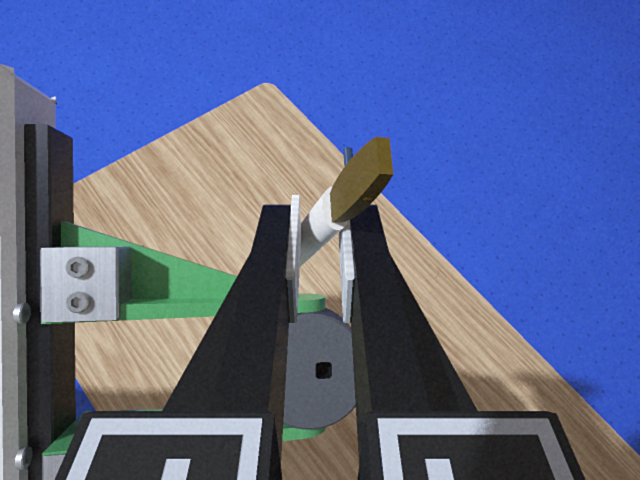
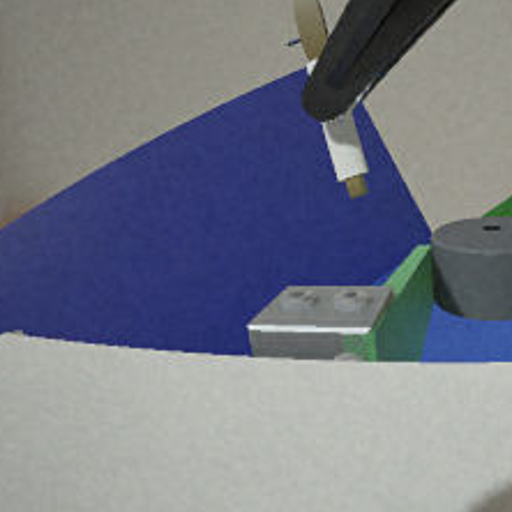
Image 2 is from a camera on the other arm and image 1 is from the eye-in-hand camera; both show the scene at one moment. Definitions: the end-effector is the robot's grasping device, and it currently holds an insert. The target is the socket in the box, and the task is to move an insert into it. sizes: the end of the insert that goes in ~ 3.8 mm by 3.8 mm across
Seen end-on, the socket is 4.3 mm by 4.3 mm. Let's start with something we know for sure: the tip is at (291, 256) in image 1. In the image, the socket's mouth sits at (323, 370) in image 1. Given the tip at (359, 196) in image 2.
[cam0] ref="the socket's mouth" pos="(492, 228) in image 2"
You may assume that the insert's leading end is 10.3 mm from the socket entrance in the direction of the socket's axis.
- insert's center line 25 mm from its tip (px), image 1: (321, 223)
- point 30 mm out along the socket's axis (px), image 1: (340, 418)
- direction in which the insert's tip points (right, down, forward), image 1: [-0.28, 0.27, 0.92]
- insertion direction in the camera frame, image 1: [-0.09, -0.01, 1.00]
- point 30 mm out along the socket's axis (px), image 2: (489, 101)
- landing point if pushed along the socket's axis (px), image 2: (363, 239)
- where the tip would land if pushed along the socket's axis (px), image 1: (290, 254)

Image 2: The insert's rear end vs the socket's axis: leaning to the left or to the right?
left

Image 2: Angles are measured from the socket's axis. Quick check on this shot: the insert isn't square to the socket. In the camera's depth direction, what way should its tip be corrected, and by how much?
Away from the camera, 13°

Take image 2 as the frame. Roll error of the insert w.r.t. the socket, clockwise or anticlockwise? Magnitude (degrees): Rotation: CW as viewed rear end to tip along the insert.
0 degrees

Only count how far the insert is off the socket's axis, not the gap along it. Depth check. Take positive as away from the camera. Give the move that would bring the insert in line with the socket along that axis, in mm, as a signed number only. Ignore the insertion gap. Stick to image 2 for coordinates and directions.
+4.5

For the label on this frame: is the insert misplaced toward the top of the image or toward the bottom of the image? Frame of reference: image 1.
Top

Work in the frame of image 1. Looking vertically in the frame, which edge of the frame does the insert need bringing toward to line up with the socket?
The bottom edge
